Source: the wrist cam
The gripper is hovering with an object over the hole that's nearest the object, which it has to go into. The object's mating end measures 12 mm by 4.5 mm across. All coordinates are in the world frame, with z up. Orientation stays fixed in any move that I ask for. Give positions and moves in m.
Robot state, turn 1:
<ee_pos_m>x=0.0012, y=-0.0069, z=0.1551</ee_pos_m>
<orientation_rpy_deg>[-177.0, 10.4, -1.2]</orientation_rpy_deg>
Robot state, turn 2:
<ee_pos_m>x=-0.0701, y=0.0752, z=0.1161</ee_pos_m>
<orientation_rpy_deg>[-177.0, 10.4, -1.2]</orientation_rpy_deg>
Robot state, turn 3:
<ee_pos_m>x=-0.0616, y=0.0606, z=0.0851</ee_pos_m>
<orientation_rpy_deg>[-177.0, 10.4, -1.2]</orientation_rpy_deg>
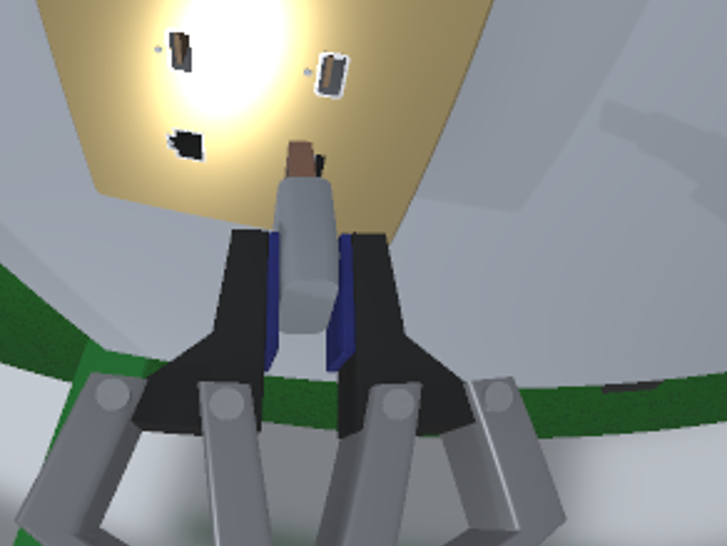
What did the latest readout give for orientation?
[-177.0, 10.4, -1.2]
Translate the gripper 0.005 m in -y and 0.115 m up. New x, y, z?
x=-0.0616, y=0.0556, z=0.2001
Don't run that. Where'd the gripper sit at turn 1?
x=0.0012, y=-0.0069, z=0.1551
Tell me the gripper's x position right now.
-0.0616
